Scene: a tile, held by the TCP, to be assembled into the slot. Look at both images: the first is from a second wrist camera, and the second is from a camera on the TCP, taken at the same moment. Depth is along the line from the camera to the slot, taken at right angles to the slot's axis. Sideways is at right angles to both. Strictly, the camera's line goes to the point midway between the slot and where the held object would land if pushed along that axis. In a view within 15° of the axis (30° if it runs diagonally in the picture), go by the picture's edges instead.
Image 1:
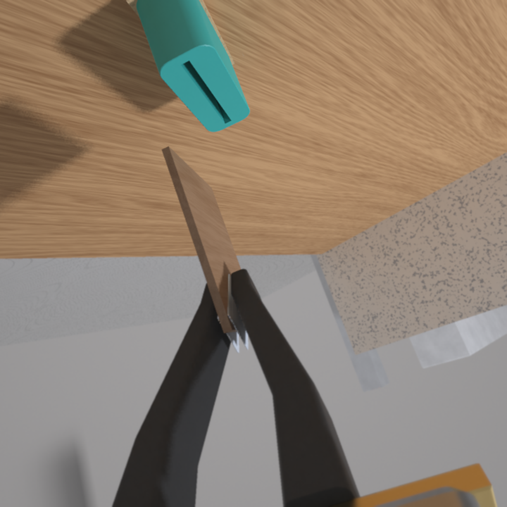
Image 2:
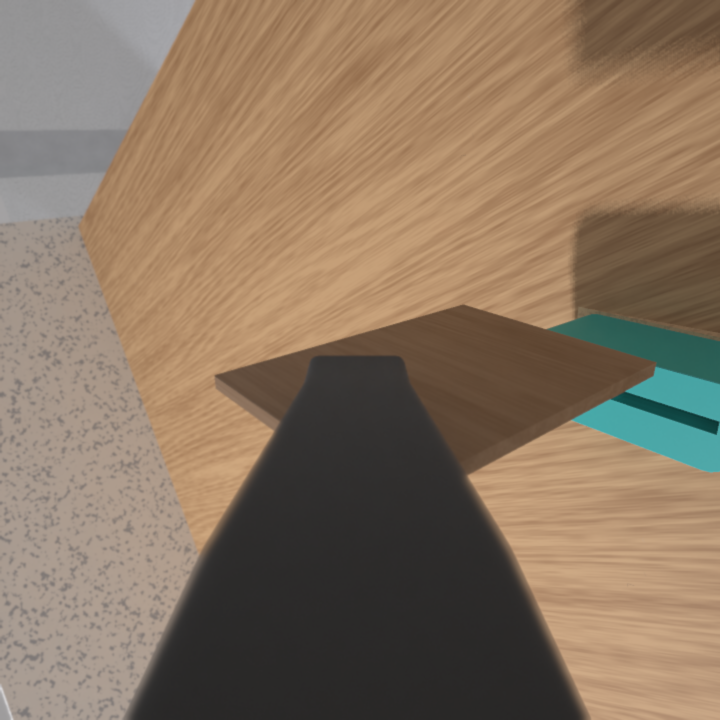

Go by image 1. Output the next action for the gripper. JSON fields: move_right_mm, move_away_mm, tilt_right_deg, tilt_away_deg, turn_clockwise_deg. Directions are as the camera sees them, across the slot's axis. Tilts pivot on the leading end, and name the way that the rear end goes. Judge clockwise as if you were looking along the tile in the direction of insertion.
{"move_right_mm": 23.6, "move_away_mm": -11.8, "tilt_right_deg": 0, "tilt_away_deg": 1, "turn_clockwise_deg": -2}
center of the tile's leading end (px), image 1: (189, 170)
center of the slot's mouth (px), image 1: (209, 96)
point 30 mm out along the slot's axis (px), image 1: (228, 145)
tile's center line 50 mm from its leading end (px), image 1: (219, 254)
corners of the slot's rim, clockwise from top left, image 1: (180, 64), (189, 60), (231, 120), (225, 123)
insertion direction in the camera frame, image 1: [-0.34, -0.92, 0.19]
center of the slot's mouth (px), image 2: (612, 394)
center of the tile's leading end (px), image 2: (546, 335)
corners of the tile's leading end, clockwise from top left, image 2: (463, 304), (656, 362), (654, 375), (463, 315)
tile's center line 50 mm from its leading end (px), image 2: (425, 380)
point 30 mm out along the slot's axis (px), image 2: (558, 420)
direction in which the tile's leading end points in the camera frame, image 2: [0.78, -0.25, 0.58]
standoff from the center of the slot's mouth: 30.7 mm
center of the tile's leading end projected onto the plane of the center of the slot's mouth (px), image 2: (604, 315)
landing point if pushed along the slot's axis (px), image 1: (173, 122)
